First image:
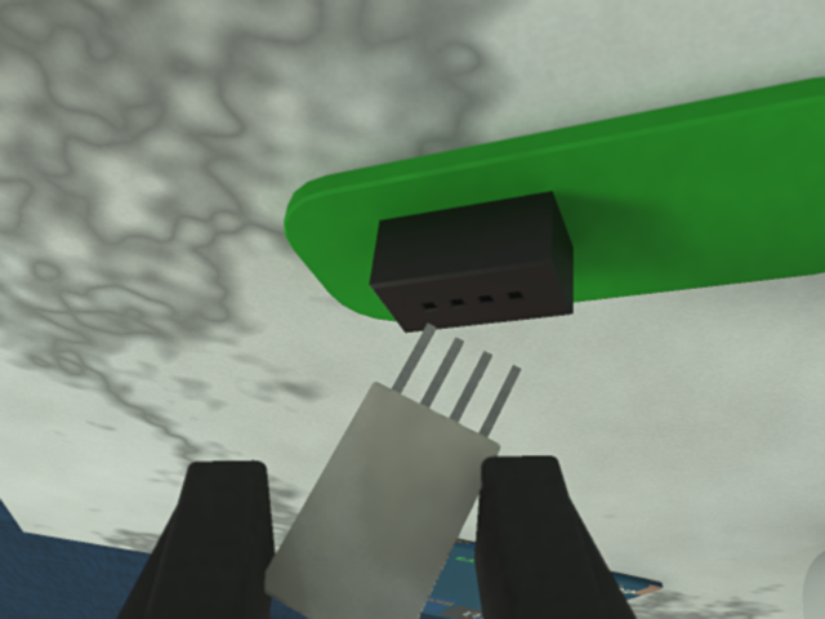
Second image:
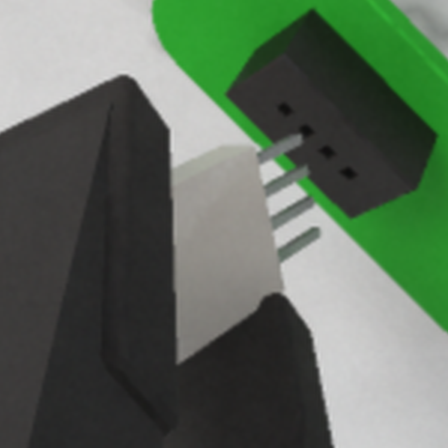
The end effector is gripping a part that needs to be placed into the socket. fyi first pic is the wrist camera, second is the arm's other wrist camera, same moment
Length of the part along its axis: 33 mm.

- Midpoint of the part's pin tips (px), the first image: (473, 347)
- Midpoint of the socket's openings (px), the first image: (471, 301)
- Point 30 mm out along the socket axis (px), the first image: (450, 561)
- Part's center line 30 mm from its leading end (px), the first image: (339, 601)
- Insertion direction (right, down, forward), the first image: [0.11, -0.84, 0.53]
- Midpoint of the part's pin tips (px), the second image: (307, 185)
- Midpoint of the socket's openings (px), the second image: (317, 142)
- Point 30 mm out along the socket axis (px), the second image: (205, 354)
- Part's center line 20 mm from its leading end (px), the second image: (180, 258)
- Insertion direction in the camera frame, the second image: [0.44, -0.53, 0.72]
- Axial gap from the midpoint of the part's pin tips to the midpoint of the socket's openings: 6.6 mm
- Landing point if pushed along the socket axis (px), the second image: (327, 146)
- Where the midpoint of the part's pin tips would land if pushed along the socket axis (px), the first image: (477, 297)
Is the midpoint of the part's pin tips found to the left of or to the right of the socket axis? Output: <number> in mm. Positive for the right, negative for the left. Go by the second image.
1.2
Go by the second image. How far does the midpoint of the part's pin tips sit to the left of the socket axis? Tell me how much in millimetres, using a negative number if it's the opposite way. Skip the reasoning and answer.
-1.2
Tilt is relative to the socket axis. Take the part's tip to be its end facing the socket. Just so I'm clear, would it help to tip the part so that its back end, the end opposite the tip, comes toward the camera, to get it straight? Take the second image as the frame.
No
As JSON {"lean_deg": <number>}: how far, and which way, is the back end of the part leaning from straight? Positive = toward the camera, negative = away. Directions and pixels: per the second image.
{"lean_deg": 10}
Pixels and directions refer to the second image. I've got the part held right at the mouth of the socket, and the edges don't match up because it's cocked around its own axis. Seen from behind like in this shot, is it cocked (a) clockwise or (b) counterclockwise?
a
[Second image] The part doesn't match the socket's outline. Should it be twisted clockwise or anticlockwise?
anticlockwise
